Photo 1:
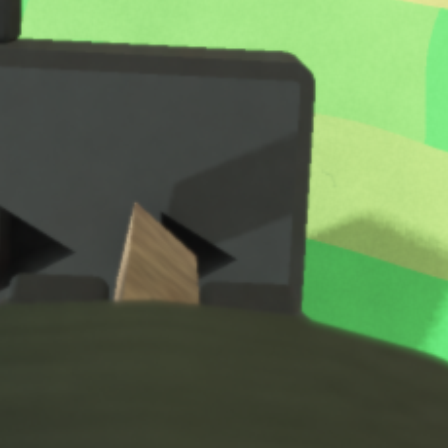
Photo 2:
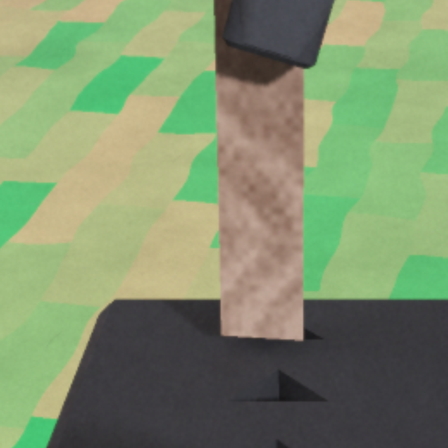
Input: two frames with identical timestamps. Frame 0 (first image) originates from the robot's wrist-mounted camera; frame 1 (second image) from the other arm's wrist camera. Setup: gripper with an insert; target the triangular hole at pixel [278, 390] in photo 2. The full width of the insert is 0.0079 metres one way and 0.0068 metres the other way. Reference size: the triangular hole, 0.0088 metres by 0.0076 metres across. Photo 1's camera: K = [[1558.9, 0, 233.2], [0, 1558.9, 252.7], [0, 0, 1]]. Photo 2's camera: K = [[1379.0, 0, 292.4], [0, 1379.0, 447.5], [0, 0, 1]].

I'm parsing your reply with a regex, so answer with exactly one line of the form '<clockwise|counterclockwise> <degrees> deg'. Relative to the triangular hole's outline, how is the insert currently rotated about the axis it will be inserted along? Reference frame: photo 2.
clockwise 10 deg
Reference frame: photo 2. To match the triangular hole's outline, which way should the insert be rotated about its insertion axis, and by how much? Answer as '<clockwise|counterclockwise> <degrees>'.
counterclockwise 10
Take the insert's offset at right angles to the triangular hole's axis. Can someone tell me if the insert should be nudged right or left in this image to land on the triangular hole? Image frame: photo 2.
It should be nudged right.
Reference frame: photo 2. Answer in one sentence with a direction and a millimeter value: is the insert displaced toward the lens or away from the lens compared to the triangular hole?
It is displaced 12.2 mm away from the lens.
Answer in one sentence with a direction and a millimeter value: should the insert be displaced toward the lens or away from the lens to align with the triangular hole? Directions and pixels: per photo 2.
It should be displaced 12.2 mm toward the lens.
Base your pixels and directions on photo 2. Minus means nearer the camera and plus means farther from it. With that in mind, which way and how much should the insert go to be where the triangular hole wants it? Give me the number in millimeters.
-12.2 mm
